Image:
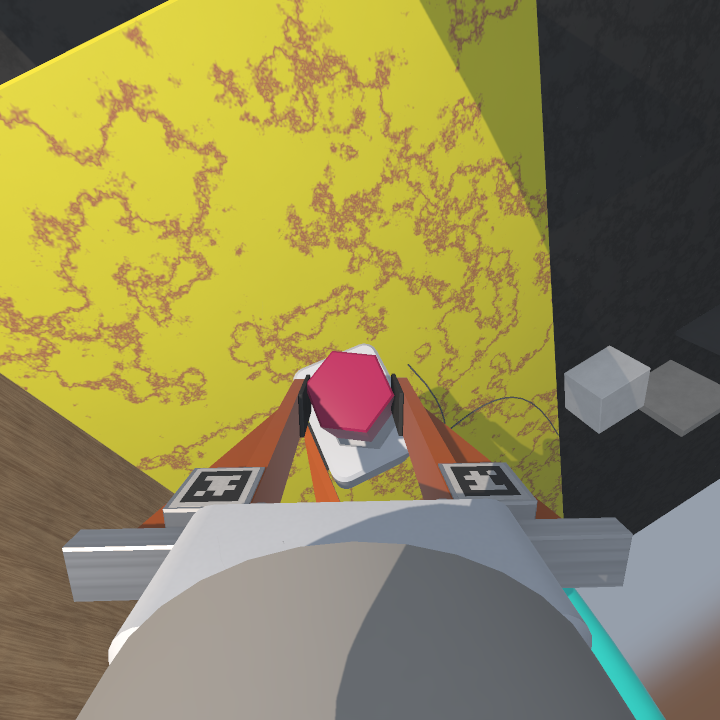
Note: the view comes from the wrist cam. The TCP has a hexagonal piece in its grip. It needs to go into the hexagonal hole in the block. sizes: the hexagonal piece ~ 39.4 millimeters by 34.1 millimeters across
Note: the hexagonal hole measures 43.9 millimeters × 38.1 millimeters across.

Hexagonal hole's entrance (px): (362, 413)
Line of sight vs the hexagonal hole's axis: 15°
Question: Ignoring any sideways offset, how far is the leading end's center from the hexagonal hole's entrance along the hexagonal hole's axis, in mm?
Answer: Can't tell exactly when looking along the axis: roughly 0 to 18 mm. A side view would help.
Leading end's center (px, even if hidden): (358, 410)
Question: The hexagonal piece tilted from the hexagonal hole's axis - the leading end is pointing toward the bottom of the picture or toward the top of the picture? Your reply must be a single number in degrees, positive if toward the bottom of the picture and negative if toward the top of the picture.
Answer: -7
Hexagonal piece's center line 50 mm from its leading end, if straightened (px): (359, 381)
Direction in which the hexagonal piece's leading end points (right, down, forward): [0.06, 0.28, 0.96]
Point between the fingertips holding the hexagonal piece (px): (351, 392)
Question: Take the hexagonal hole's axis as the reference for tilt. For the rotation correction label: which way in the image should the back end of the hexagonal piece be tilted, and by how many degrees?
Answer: Right, 5°
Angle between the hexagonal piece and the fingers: 30°
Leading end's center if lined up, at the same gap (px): (362, 411)
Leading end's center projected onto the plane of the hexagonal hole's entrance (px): (357, 412)
